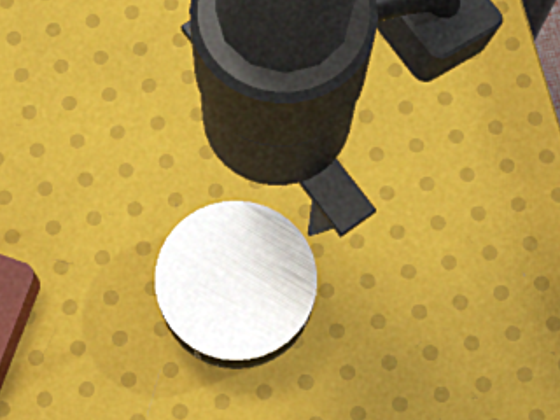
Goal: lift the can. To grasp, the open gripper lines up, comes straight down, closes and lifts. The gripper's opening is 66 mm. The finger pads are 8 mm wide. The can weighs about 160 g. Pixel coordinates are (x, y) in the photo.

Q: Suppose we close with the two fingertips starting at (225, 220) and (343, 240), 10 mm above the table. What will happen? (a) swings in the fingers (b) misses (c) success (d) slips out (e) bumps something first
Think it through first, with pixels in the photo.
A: Way in: a finger hits the can at (225, 202).
Answer: e
